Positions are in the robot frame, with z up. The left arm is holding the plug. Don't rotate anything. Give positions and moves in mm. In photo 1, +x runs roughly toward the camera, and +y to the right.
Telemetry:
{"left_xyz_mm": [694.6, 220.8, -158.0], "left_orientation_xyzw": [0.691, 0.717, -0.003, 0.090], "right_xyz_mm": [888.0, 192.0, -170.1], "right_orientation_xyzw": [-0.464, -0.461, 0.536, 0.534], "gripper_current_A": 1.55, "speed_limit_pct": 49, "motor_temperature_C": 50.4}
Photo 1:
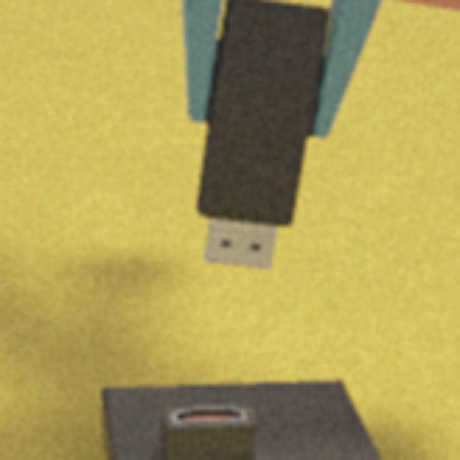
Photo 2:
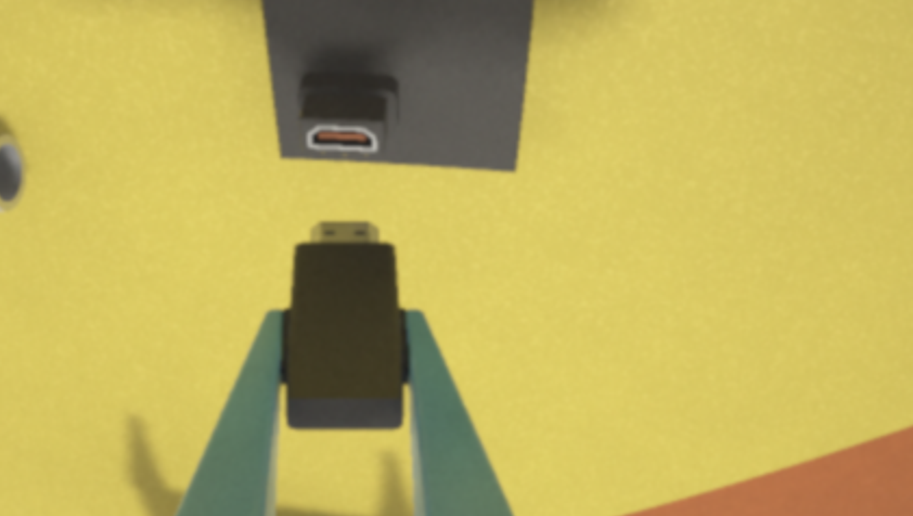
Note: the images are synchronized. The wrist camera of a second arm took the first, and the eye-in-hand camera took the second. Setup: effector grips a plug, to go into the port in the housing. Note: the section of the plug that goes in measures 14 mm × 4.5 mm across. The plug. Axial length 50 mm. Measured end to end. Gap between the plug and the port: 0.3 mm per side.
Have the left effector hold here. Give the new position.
[694.6, 220.8, -158.0]
